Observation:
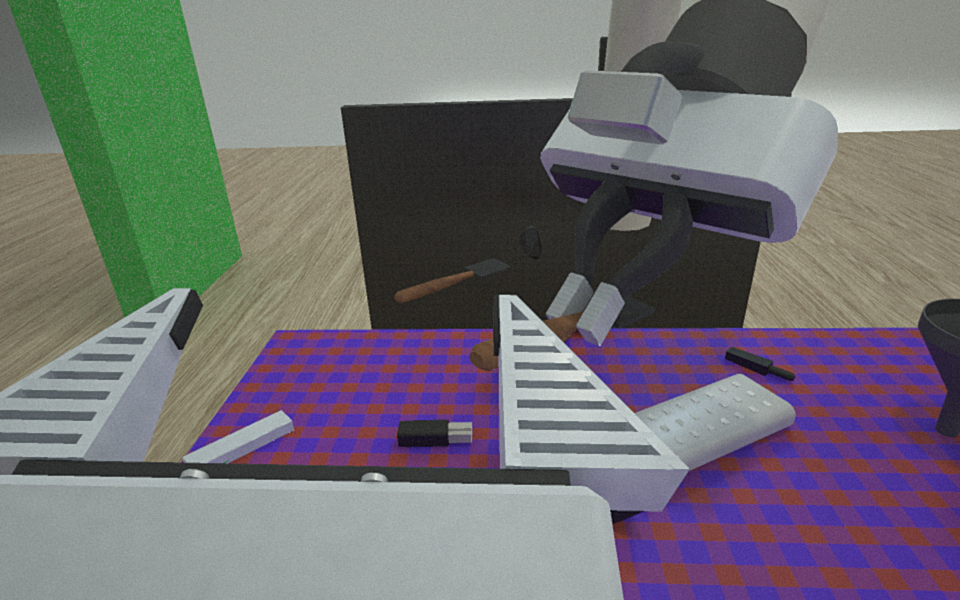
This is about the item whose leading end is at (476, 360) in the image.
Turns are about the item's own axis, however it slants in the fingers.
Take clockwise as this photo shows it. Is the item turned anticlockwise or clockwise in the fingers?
clockwise
